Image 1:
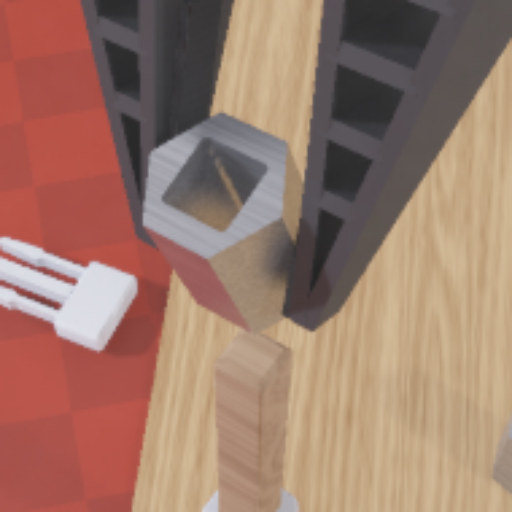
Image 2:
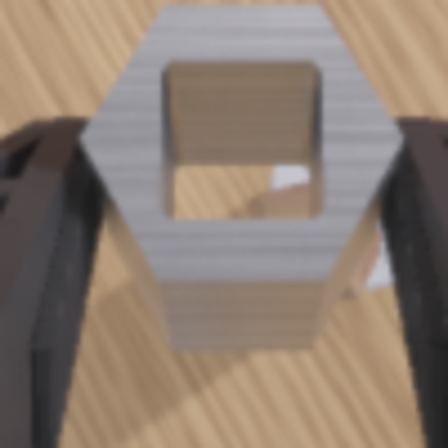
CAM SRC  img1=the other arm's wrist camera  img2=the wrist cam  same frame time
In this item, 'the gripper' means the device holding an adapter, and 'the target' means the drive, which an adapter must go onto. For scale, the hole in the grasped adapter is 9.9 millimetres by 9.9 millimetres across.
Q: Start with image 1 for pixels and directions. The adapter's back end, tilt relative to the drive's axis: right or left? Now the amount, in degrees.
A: Left, 14°
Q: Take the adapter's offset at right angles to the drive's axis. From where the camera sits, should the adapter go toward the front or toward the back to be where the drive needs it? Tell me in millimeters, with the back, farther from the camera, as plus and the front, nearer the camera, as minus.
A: +3.7 mm
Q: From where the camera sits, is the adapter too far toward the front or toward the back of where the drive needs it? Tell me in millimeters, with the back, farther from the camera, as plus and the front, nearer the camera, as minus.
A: -3.7 mm
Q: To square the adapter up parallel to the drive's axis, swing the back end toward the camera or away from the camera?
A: Away
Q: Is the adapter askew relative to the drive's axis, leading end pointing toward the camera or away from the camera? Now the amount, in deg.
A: Away, 10°
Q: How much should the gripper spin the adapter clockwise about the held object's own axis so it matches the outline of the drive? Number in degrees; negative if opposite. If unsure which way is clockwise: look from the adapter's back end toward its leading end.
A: -2
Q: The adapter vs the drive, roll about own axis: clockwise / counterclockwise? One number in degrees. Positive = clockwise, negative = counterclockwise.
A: 2
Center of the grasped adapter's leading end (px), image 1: (260, 269)
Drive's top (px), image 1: (253, 354)
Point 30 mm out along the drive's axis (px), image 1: (256, 239)
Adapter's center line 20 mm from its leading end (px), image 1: (222, 199)
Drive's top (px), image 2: (304, 247)
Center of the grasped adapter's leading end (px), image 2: (241, 231)
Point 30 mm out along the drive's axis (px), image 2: (275, 270)
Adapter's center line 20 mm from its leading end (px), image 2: (241, 155)
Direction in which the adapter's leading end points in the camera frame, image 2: [0.00, 0.45, 0.89]
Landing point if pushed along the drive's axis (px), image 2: (275, 216)
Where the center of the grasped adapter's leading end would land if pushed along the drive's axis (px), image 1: (257, 374)
